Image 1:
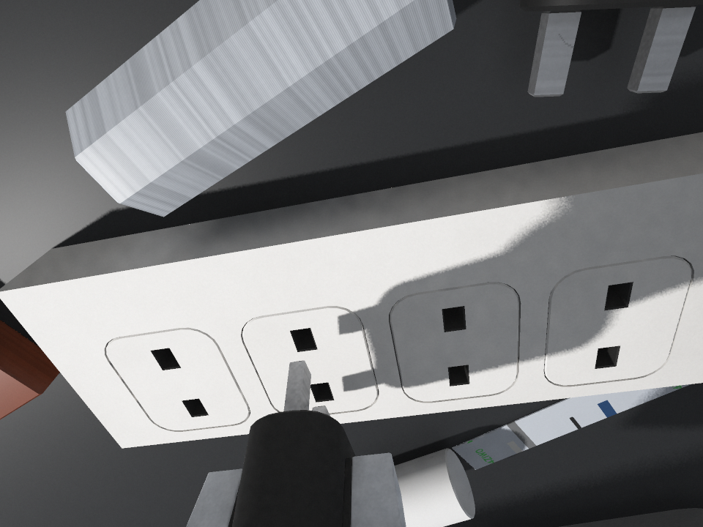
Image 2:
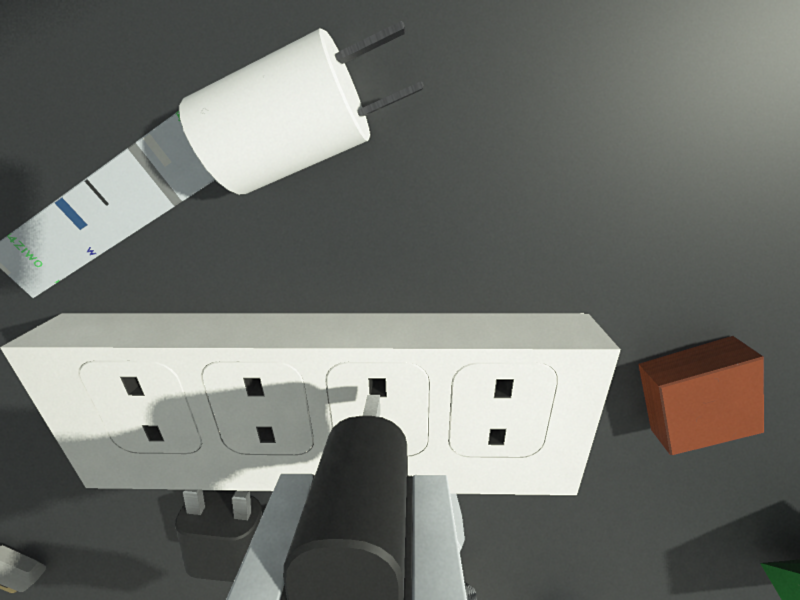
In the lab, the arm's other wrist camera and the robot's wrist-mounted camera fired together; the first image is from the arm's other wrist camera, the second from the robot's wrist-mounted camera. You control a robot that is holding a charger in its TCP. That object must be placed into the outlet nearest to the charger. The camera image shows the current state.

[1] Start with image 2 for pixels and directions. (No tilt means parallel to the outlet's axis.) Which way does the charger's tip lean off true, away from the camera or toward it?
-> Away
